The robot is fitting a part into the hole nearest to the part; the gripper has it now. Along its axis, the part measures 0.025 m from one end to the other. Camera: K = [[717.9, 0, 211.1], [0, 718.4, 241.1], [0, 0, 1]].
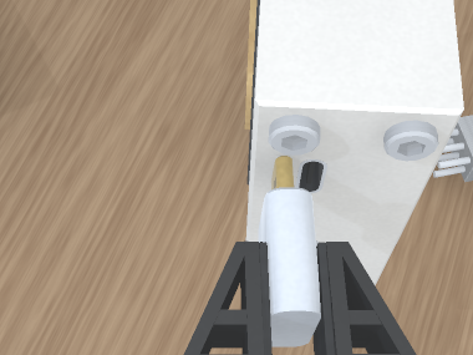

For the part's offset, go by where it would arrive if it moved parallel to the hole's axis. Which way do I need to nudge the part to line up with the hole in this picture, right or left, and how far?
Right, 4.4 mm
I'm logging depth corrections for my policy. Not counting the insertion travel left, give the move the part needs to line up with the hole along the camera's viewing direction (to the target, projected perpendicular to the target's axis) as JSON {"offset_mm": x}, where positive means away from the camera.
{"offset_mm": 2.3}
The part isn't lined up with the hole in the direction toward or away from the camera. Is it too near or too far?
Too near
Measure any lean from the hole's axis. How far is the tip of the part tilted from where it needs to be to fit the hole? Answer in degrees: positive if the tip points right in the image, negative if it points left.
-4°
